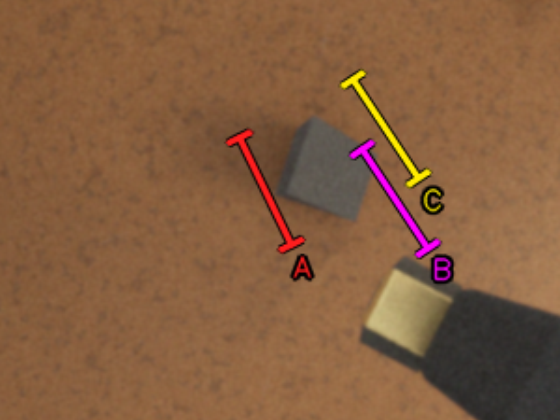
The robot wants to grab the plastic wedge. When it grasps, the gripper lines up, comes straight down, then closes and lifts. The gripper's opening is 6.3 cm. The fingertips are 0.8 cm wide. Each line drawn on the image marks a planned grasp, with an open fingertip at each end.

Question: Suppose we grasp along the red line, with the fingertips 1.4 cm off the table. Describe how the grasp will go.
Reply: It slips out as the fingers close.
